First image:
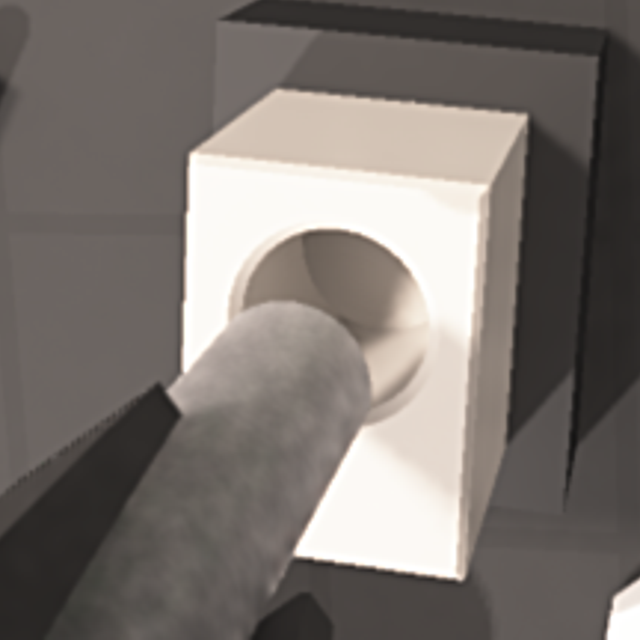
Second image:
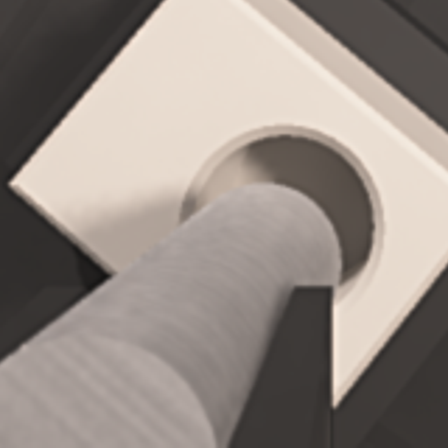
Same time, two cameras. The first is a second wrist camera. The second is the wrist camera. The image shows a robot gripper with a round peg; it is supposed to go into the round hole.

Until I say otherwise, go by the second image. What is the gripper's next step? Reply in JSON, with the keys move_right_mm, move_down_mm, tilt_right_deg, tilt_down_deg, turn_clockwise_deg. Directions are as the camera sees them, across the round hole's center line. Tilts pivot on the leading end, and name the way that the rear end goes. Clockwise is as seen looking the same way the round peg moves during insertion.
{"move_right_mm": -0.8, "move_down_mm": -0.9, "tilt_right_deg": 0, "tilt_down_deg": 0, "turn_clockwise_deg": 0}
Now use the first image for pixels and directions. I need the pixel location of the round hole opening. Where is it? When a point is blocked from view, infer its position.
x=331, y=325
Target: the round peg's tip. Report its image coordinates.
x=288, y=384
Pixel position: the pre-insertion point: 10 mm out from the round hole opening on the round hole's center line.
x=310, y=358
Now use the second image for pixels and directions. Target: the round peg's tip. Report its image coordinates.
x=260, y=266
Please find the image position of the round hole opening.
x=281, y=230
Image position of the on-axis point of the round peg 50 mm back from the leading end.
x=154, y=391
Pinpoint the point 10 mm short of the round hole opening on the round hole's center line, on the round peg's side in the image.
x=268, y=244
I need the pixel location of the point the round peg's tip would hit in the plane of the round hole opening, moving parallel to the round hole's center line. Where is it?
x=286, y=236
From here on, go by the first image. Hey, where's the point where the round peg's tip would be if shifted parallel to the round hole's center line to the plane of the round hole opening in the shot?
x=333, y=317
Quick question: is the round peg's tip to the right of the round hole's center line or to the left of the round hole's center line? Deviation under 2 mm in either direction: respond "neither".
neither
